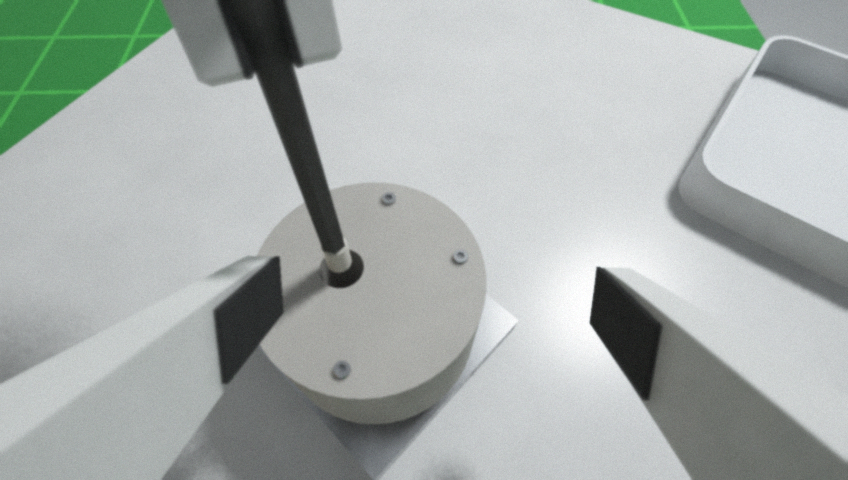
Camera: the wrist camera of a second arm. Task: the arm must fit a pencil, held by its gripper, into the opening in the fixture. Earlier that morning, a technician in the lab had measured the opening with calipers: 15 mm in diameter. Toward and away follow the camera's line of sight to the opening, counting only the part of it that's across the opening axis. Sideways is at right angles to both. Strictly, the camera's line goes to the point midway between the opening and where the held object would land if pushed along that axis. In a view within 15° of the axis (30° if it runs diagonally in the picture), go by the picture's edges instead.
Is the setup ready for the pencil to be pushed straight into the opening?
Yes. It's lined up and straight, so push it straight in.
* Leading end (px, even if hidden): (339, 263)
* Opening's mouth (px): (341, 268)
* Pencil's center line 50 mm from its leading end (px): (307, 164)
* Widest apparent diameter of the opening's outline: 45 px
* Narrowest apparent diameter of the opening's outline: 39 px
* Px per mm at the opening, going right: 3.0
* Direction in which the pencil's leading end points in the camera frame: [0.00, 0.51, 0.86]
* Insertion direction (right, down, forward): [0.00, 0.51, 0.86]
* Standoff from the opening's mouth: 1.5 mm
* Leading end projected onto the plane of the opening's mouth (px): (340, 265)
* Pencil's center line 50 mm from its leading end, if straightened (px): (307, 164)
